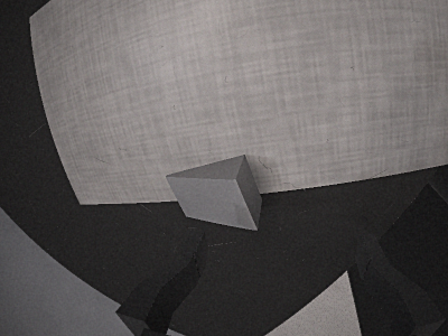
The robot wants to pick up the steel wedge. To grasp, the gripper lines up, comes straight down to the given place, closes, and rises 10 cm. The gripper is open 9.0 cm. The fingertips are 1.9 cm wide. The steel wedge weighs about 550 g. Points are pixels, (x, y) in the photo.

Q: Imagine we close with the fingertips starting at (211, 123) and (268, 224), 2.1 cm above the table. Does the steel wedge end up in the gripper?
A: Yes.
